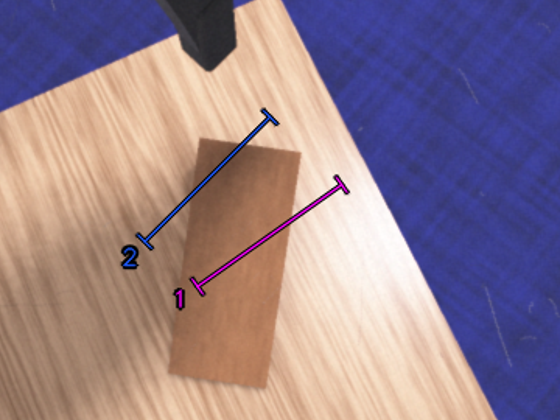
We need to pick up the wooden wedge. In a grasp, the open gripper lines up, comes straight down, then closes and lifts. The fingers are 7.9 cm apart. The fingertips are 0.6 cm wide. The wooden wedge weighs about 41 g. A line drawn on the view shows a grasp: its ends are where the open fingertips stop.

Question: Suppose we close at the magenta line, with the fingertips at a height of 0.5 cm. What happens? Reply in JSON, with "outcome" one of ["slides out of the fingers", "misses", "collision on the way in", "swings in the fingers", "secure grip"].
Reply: {"outcome": "collision on the way in"}
